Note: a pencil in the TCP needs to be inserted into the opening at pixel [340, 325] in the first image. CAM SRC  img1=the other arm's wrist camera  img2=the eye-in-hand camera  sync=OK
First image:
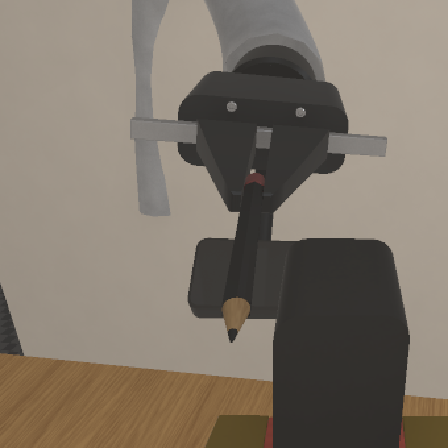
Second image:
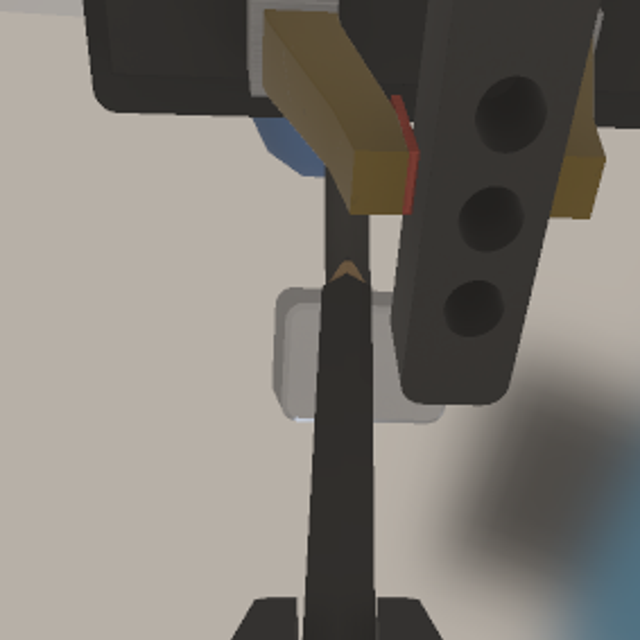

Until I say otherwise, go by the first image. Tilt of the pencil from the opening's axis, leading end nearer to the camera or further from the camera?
Nearer

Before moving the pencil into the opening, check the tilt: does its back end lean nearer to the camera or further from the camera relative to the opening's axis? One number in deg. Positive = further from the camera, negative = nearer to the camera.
2

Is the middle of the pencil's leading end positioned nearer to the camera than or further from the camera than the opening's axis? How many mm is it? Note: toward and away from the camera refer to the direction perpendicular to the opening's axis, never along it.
Further, 18.6 mm

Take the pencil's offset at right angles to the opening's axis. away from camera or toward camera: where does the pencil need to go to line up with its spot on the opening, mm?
toward camera, 18.6 mm

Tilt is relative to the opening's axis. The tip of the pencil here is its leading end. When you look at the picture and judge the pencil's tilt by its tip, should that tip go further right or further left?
The tip should go further left.

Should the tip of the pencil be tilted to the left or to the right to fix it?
The tip should be tilted to the left.

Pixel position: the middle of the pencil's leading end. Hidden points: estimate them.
(231, 341)

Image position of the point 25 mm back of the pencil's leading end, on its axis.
(240, 279)

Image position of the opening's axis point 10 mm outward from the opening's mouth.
(339, 294)

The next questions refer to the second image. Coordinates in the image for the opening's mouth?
(473, 309)

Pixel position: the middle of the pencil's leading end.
(347, 258)

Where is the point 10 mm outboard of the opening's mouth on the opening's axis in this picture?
(482, 342)

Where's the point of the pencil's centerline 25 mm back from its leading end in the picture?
(345, 352)

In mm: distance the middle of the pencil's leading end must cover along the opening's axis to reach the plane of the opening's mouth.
15.0 mm

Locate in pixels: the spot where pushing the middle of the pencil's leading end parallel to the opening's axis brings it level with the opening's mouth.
(341, 209)

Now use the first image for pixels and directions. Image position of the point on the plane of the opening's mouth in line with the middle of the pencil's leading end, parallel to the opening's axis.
(218, 393)
